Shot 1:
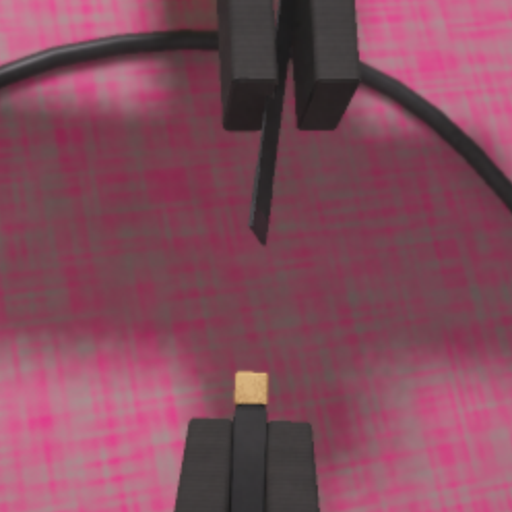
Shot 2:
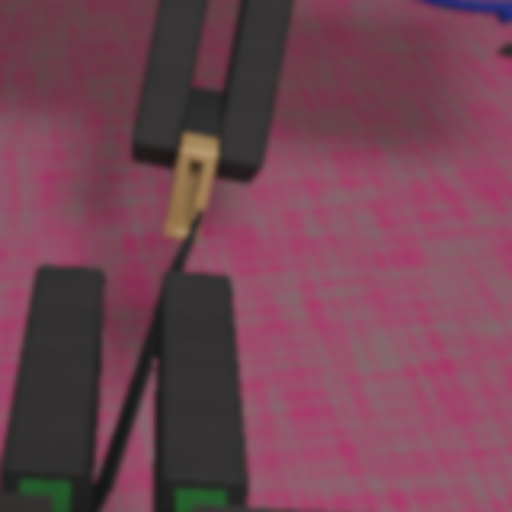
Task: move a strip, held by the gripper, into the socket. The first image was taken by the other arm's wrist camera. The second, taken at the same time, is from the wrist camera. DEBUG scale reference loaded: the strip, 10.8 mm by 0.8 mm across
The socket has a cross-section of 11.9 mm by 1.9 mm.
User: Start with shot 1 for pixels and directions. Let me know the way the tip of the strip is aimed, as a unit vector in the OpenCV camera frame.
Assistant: [-0.13, 0.98, -0.13]

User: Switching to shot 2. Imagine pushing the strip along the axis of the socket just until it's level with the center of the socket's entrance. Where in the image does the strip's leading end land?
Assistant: x=196, y=160

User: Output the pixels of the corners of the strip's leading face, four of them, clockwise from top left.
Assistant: x=199, y=208, x=204, y=210, x=170, y=275, x=165, y=273

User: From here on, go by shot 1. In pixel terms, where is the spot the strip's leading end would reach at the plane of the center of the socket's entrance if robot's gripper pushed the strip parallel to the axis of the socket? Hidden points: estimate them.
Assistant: x=252, y=373

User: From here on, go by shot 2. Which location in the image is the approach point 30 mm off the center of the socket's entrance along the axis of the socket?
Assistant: x=172, y=311

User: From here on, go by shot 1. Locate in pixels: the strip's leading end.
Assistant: x=257, y=235

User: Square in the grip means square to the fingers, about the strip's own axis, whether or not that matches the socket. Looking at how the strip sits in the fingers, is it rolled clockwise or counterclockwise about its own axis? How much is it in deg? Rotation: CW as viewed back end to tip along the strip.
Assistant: Clockwise, 20.0°

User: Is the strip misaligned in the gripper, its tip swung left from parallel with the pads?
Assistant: Yes

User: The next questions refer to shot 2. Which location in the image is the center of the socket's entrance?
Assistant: x=189, y=197

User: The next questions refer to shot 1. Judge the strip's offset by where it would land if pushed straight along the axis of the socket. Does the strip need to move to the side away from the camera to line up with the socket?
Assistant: Yes

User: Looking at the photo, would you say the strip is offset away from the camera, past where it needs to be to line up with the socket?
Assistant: No

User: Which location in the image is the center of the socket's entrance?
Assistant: x=251, y=378

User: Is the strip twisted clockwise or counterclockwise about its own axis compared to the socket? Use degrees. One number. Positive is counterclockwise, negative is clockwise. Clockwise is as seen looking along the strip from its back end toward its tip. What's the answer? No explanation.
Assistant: -13.0

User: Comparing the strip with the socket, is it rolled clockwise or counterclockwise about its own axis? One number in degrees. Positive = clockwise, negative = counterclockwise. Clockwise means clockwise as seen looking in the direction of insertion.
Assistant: 13.0

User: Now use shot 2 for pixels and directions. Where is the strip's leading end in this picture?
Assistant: x=184, y=242

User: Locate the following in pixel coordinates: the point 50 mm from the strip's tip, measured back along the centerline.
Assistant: x=96, y=508

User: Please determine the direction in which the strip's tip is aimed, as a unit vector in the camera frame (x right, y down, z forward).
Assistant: [0.23, -0.42, 0.88]

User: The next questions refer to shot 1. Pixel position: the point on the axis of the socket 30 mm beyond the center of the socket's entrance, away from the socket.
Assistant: x=257, y=209

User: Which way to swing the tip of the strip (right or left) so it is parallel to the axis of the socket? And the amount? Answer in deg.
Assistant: Right, 5.2°

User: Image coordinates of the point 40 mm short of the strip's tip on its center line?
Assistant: x=286, y=14
